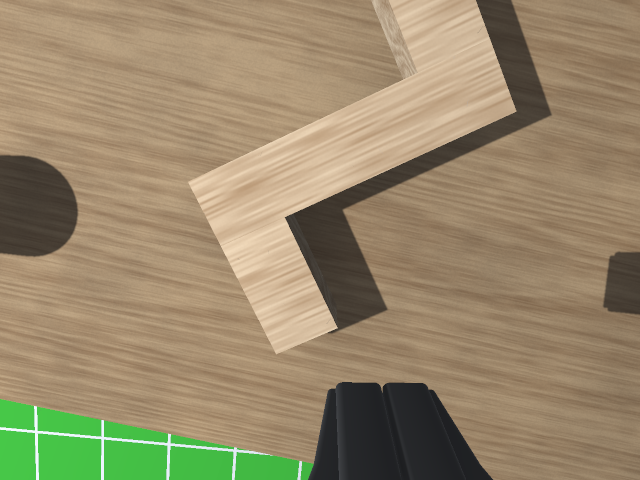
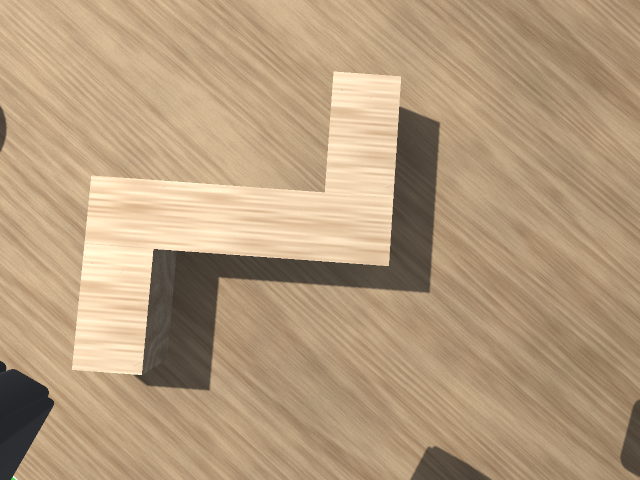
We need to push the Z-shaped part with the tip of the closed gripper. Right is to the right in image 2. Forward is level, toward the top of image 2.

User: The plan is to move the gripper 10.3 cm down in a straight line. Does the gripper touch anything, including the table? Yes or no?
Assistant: No
